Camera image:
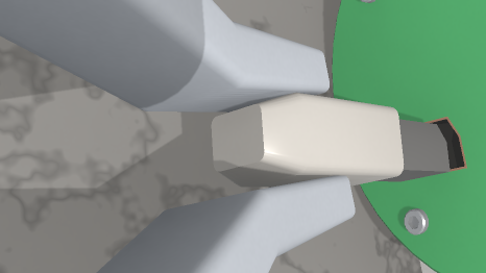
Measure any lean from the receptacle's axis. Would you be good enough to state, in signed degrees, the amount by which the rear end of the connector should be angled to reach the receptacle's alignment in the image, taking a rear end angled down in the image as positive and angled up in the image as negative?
+8.8°
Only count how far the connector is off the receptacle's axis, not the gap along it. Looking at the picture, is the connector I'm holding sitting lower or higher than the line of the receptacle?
lower
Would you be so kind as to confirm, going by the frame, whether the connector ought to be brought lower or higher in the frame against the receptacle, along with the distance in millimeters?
Higher, 1 mm
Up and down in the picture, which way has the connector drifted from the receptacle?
Down
